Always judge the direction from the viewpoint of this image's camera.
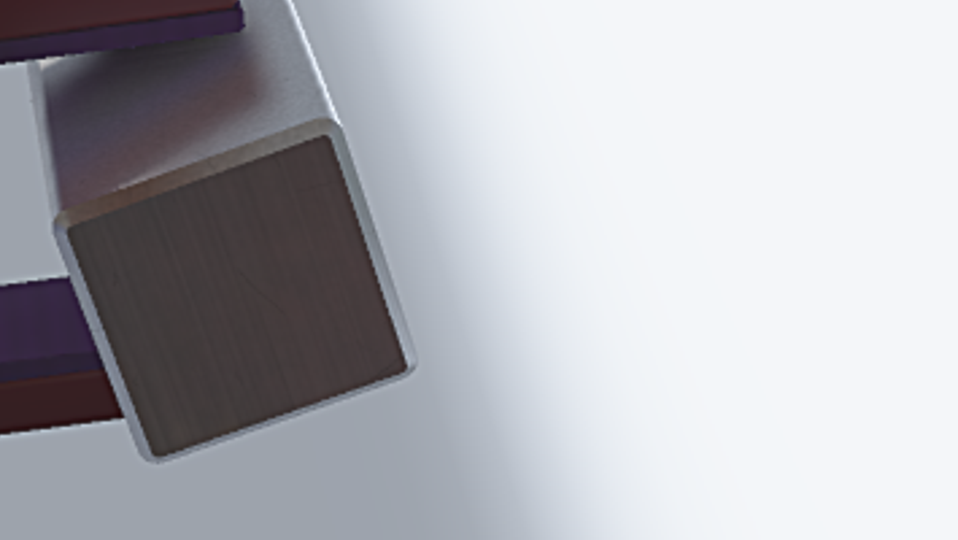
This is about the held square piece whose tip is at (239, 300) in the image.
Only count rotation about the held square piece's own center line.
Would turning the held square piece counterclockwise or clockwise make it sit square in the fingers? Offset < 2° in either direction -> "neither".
clockwise
